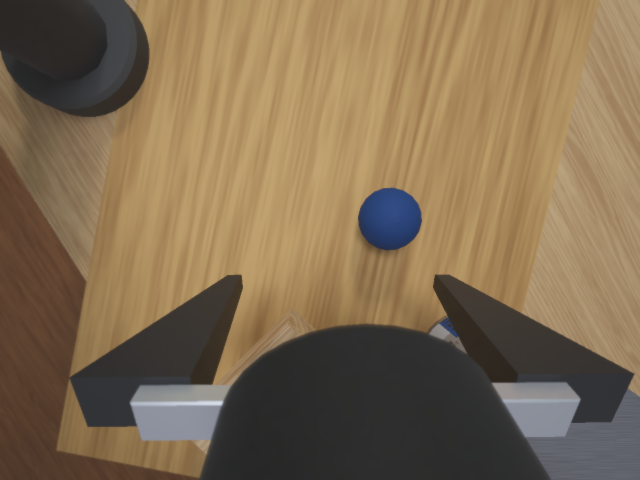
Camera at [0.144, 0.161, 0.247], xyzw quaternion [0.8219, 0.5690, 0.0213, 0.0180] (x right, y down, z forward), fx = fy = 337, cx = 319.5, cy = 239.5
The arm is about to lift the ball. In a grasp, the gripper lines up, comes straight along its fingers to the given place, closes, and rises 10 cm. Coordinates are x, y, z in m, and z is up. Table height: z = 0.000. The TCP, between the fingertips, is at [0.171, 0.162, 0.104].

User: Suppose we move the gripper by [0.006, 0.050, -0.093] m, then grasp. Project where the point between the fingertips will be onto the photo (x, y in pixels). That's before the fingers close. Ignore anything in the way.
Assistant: [398, 241]

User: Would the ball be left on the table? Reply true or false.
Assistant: true
